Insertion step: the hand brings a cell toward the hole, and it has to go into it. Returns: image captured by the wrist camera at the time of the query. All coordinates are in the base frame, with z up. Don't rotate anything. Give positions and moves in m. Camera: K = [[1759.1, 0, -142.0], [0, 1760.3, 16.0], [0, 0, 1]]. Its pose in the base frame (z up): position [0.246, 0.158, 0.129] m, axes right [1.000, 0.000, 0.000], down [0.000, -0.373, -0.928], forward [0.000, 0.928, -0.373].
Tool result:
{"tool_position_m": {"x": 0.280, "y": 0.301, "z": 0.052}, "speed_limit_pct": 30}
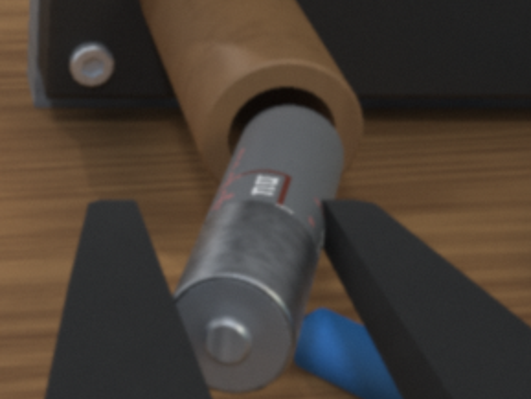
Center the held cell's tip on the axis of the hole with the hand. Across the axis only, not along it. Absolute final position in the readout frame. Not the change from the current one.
{"x": 0.280, "y": 0.301, "z": 0.052}
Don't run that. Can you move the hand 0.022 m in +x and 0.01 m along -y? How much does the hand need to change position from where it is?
{"x": 0.022, "y": -0.010, "z": 0.000}
